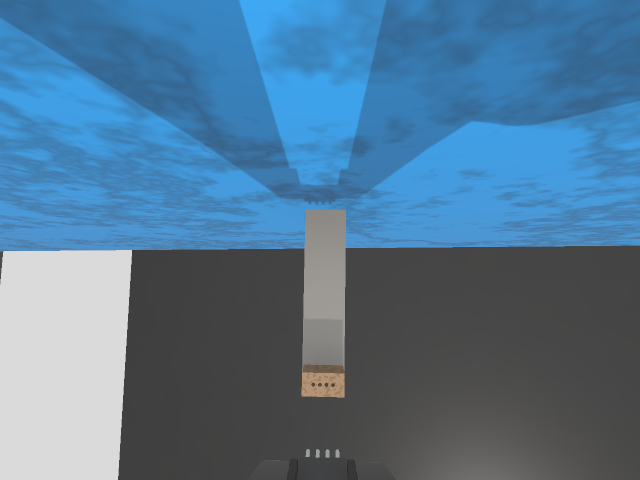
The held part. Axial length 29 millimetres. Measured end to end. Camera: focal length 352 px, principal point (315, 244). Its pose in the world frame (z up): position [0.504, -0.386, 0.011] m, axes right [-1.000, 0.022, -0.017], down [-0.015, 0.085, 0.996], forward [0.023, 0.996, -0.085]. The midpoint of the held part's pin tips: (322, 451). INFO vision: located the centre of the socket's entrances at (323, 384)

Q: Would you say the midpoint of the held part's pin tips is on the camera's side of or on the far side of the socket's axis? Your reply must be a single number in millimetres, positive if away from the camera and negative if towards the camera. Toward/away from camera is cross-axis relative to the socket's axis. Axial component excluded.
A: 3.4
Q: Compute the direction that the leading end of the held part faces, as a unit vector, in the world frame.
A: [0.00, 1.00, 0.00]
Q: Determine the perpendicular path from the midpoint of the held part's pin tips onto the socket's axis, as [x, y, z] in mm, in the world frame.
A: [-0.1, 0.0, -3.4]
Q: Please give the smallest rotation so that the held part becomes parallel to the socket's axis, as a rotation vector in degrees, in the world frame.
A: [0, 0, 0]
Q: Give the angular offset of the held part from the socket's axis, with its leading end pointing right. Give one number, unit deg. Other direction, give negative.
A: 0
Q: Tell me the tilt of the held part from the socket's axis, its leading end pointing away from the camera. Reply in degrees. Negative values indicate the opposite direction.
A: 0
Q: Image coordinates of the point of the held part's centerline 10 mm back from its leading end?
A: (322, 472)
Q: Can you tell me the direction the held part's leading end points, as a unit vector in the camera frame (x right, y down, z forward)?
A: [0.02, 0.08, 1.00]
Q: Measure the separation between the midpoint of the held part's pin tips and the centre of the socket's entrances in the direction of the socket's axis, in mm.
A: 44.6 mm
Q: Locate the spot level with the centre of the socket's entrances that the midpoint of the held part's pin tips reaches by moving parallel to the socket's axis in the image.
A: (322, 393)
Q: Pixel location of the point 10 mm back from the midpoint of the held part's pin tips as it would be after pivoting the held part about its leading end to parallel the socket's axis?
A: (322, 472)
